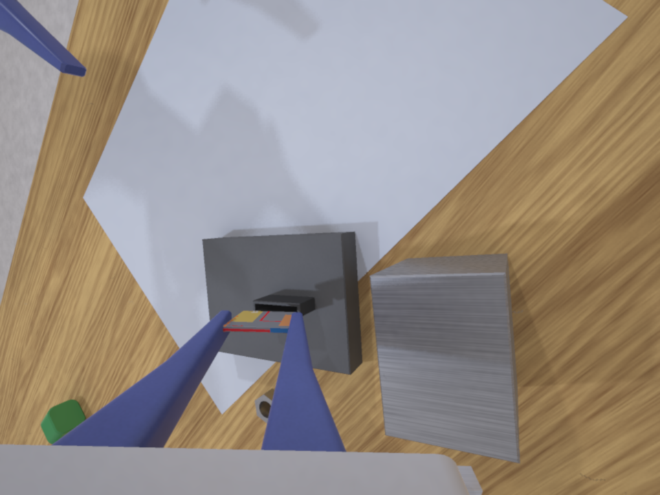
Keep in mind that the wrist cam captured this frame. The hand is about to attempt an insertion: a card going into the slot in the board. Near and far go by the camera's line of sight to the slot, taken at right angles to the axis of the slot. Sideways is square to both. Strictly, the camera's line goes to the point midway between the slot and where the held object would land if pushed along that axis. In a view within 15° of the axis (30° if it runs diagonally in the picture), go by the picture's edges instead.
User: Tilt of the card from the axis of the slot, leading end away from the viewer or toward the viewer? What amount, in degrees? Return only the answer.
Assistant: 29° away

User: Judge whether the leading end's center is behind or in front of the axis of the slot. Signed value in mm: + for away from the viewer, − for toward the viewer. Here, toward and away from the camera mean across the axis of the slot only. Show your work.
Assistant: Leading end at [269, 313], slot at [275, 308]
Gap along the axis ≈ 8.7 mm
Pushed straight in, it lands at [280, 308]
Its miss has a component of 5.1 px toward the viewer
Scale that way ≈ 1.62 px/mm
Offset = 5.1 / 1.62 = 3.1 mm
Final answer: -3.1

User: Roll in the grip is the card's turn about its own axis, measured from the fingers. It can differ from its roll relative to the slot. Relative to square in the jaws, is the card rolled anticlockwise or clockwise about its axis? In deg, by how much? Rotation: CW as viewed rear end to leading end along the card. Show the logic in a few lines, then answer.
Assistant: Across its leading end, its midline runs from [243, 312] to [295, 314]
Square in the fingers, that would run from [243, 312] to [295, 314]
So it's rolled about 0°
Final answer: 0°

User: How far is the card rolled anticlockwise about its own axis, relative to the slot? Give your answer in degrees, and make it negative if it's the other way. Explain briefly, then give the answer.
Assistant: Across its leading end, its midline runs from [243, 312] to [295, 314]
Matched to the slot, that would run from [243, 314] to [295, 312]
So it's rolled about 4° clockwise
Final answer: -4

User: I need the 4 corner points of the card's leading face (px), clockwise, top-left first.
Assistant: [243, 310], [295, 312], [295, 316], [243, 315]

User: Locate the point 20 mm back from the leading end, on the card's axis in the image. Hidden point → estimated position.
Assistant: [261, 322]

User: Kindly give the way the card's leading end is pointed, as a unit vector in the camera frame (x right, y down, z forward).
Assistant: [-0.02, 0.01, 1.00]

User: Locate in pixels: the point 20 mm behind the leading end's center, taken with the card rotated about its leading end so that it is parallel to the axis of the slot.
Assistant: [238, 326]
